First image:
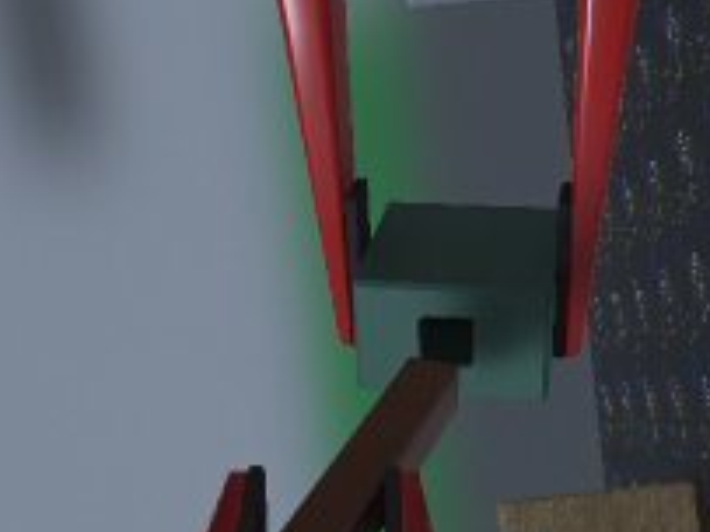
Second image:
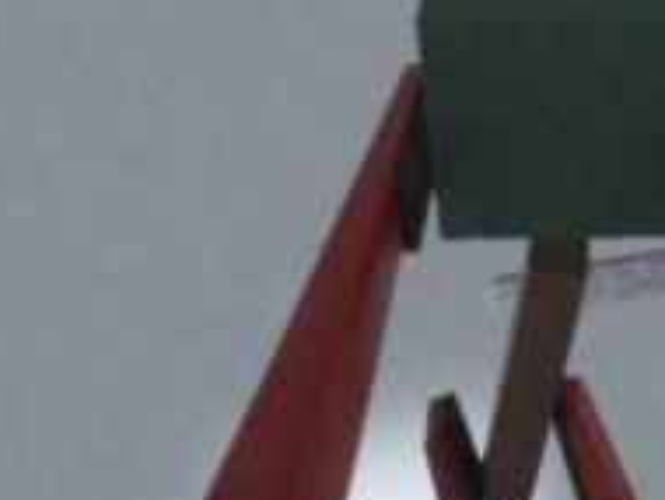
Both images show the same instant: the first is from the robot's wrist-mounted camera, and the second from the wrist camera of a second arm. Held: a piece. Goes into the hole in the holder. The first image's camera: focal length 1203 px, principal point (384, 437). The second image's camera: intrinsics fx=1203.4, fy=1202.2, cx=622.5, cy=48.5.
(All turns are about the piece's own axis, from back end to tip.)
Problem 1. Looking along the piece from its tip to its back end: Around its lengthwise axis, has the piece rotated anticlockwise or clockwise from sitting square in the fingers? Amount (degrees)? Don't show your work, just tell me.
Clockwise, 0.4°
